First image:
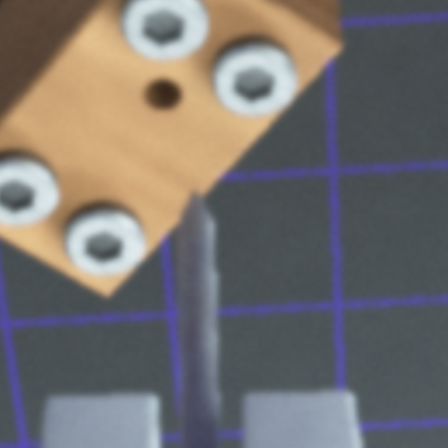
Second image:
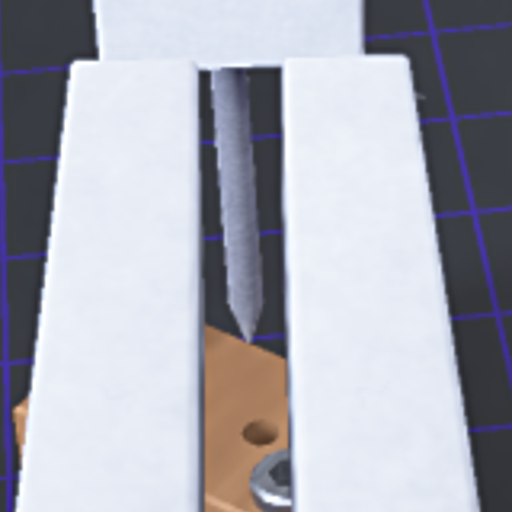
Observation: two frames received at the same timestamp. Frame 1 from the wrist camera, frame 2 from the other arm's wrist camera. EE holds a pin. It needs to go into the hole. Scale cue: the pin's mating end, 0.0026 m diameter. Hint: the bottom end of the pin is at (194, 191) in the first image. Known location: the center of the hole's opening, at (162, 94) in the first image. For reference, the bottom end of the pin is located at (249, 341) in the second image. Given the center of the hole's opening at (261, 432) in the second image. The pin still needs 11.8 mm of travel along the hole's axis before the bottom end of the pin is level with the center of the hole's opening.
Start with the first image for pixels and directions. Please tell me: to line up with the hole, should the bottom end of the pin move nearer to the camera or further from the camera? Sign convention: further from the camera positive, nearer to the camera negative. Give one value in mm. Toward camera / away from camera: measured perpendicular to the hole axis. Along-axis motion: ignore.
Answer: -0.3
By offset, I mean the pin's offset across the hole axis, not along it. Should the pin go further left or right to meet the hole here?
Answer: left
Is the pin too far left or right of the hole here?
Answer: right
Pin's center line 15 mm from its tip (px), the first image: (197, 325)
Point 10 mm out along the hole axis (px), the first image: (163, 174)
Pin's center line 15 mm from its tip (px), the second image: (237, 188)
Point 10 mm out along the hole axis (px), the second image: (253, 338)
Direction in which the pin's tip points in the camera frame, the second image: [0.05, 0.79, 0.61]
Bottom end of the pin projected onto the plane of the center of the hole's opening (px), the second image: (258, 452)
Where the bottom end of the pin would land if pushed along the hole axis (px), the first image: (192, 97)
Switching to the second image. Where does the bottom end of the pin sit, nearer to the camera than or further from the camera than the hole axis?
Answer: Nearer
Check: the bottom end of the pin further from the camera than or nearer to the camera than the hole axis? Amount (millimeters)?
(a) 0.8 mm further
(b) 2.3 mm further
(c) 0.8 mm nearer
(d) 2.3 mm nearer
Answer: d
